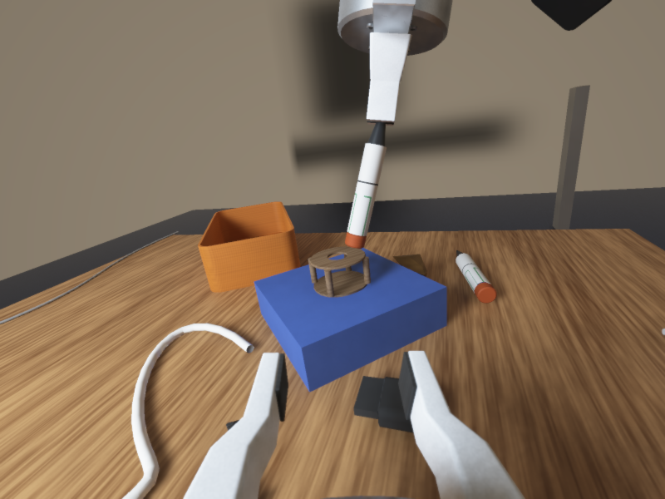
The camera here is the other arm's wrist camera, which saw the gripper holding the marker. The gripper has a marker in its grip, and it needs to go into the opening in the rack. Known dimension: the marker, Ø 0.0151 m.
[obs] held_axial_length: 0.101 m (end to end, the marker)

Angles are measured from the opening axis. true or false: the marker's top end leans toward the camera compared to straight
false
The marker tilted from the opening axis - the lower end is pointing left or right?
left
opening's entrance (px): (337, 255)
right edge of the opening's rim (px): (347, 254)
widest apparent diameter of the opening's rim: 20 px
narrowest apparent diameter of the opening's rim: 8 px
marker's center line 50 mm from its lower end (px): (368, 179)
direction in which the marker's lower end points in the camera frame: [-0.19, 0.95, 0.25]
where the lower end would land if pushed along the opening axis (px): (355, 254)
